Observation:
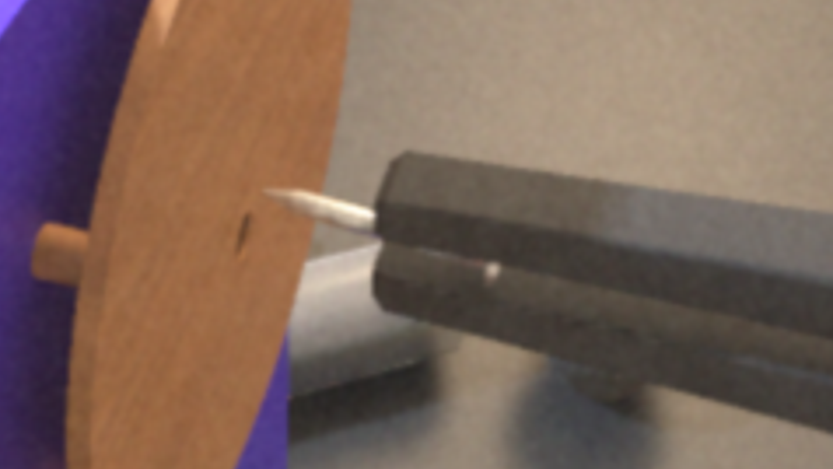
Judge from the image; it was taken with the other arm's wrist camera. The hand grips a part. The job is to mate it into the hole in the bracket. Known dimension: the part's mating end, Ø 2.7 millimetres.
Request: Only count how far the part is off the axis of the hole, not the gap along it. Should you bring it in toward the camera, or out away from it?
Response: Out away from it
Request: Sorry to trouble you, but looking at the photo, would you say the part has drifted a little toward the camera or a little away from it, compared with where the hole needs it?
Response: toward
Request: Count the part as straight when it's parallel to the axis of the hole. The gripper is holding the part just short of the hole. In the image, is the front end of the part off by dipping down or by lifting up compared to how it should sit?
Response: up
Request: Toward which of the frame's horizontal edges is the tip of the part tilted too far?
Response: Toward the top edge
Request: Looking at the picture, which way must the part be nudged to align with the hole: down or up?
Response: Down
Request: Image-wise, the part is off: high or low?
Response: High
